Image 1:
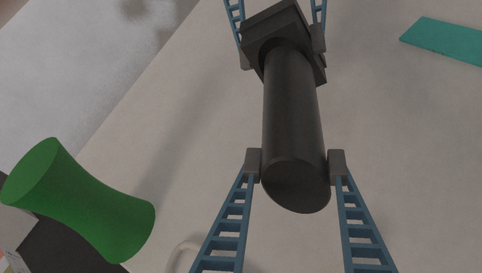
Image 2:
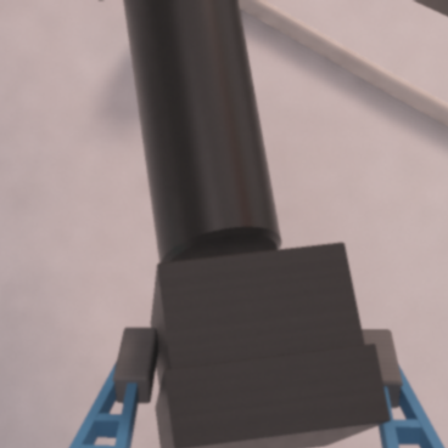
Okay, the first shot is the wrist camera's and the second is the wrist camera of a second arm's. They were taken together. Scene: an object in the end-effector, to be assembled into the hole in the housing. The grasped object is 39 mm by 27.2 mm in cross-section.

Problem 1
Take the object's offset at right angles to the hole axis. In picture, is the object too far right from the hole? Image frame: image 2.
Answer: No

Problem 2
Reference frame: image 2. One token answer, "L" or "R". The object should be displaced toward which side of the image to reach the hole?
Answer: R

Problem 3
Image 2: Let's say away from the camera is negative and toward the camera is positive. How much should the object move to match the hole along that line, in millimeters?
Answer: +1.3 mm

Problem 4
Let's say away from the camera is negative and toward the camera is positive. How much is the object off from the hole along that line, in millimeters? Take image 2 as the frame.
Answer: -1.3 mm

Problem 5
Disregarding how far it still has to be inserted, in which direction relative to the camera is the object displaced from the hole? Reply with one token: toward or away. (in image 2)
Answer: away
